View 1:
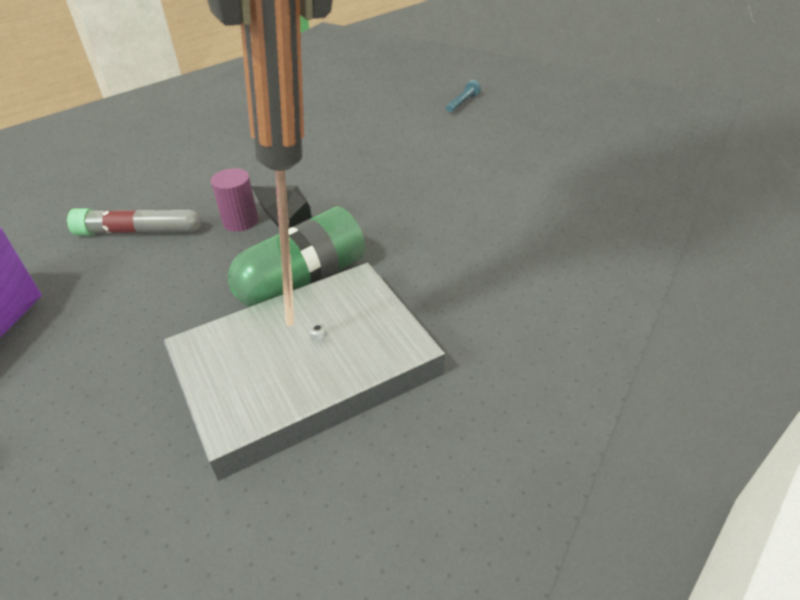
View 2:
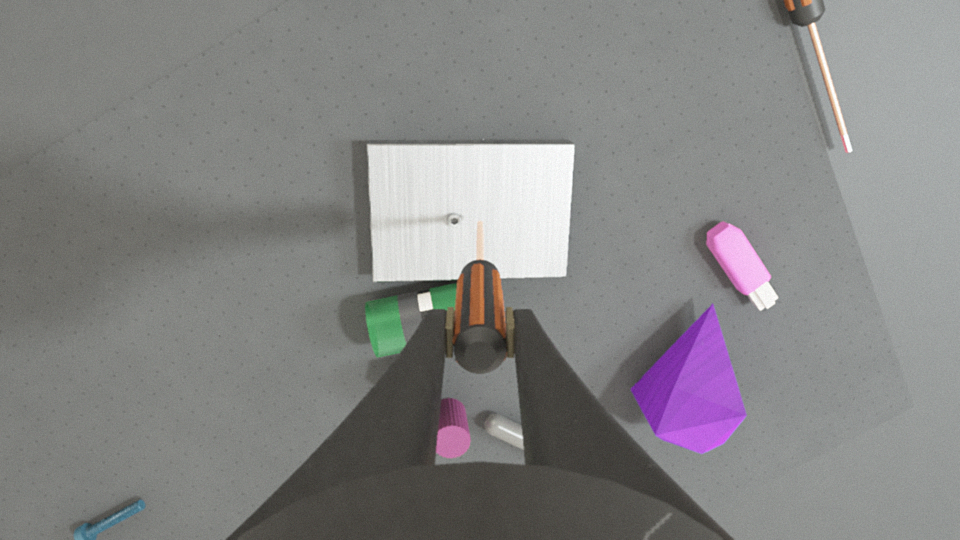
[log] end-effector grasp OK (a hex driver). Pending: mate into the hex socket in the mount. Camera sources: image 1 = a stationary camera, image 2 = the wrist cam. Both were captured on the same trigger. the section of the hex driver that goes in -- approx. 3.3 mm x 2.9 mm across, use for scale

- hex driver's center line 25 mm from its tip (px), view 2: [480, 239]
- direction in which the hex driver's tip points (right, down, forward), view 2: [0.00, -0.34, 0.94]
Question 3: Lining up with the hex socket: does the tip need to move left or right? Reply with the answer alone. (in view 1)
right
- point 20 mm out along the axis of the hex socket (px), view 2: [457, 233]
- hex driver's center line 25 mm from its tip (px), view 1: [286, 274]
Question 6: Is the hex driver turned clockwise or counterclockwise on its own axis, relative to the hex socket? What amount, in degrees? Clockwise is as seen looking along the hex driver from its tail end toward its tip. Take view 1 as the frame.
Hard to tell from this view: somewhere between 16° clockwise and 19° counterclockwise. A closer look or another angle would help.
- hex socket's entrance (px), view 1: [317, 327]
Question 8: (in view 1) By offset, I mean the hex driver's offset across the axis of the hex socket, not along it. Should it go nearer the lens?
No
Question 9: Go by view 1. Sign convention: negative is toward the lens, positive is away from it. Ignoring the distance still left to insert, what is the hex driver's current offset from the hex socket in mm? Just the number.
-4.3
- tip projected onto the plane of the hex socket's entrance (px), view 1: [293, 340]
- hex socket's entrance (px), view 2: [454, 221]
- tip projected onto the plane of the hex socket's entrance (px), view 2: [477, 218]
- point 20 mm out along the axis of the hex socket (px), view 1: [311, 292]
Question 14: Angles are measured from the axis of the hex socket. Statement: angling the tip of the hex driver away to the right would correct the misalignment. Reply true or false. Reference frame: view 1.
true
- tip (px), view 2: [480, 223]
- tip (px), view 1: [290, 324]
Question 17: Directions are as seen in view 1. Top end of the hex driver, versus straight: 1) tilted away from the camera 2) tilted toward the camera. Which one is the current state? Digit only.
1
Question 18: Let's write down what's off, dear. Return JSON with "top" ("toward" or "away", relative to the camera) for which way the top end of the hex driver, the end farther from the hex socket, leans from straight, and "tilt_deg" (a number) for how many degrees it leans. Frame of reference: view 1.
{"top": "away", "tilt_deg": 2}
